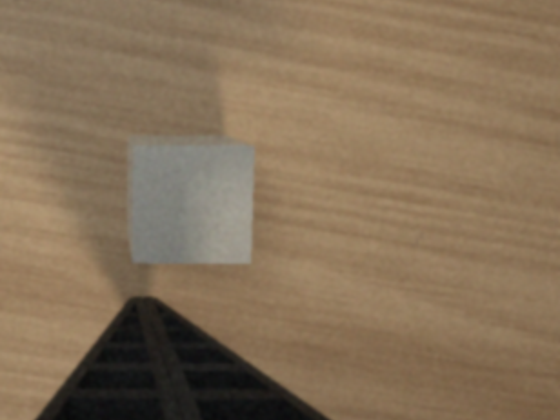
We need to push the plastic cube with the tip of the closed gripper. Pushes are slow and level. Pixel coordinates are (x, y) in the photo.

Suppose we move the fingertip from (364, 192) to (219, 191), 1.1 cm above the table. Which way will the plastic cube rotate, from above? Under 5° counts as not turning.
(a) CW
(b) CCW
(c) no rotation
c
